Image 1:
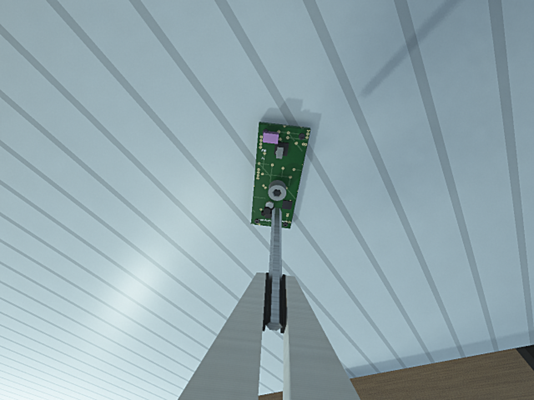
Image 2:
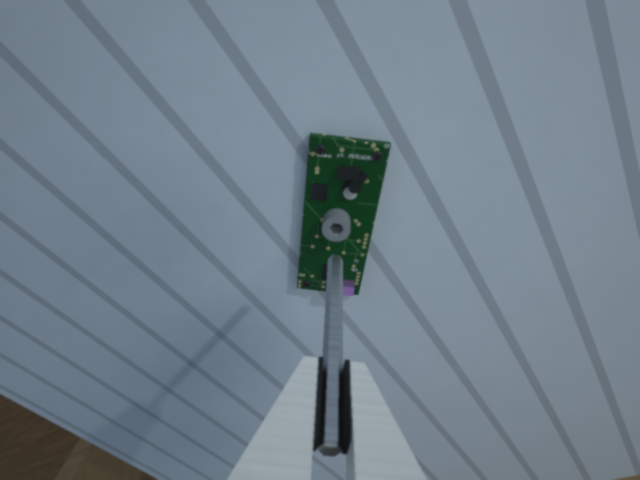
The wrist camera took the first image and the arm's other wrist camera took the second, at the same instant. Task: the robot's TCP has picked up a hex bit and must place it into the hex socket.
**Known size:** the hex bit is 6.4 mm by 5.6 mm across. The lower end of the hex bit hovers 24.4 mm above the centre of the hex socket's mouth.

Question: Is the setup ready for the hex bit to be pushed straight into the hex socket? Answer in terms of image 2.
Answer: Yes. It's lined up and straight, so push it straight in.
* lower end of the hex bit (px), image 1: (276, 210)
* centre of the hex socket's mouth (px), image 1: (277, 193)
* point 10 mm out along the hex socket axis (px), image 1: (277, 199)
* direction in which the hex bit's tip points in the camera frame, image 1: [0.05, -0.53, 0.85]
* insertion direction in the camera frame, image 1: [0.05, -0.53, 0.85]
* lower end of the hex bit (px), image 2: (335, 259)
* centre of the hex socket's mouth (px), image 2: (336, 229)
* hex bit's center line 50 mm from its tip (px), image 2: (332, 355)
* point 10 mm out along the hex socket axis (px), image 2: (335, 241)
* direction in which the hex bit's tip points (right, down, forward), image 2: [0.05, -0.55, 0.83]
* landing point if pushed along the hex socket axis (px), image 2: (336, 229)
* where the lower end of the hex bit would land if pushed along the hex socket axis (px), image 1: (277, 193)
